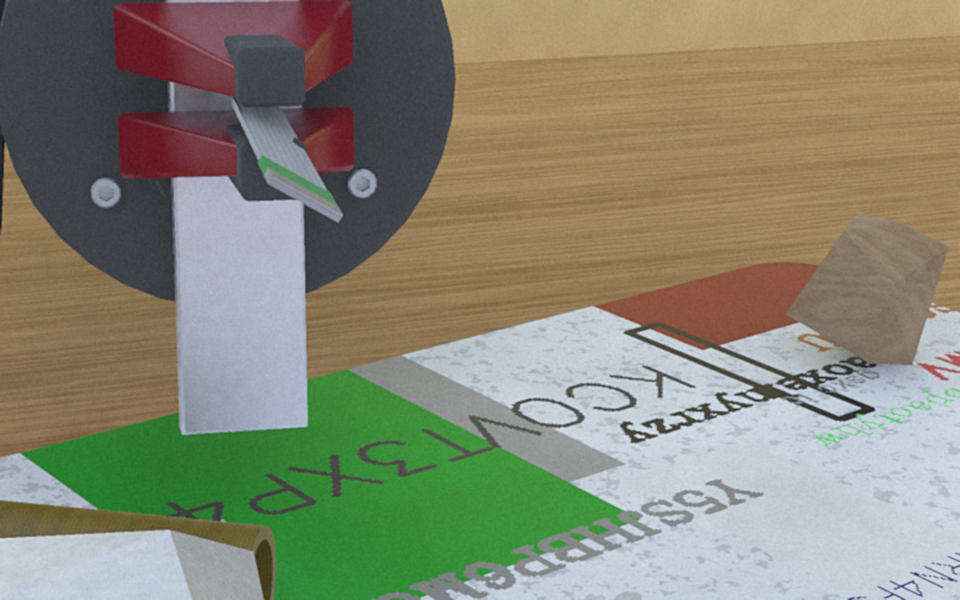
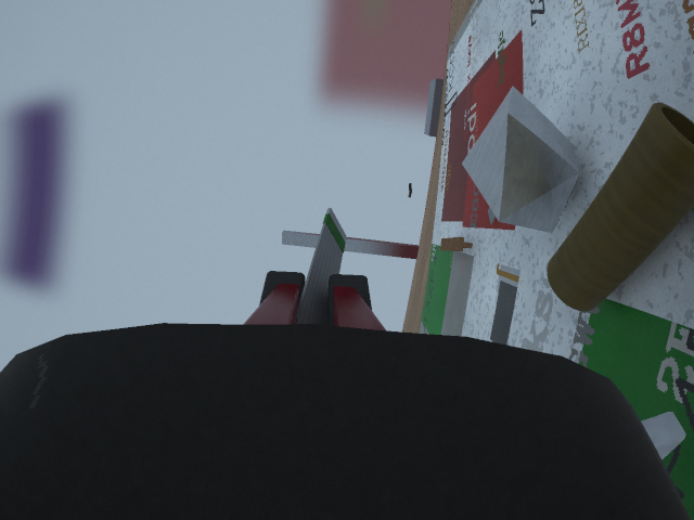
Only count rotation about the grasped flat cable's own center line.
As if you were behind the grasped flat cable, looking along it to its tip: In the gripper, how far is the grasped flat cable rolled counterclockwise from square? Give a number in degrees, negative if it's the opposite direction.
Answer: +31
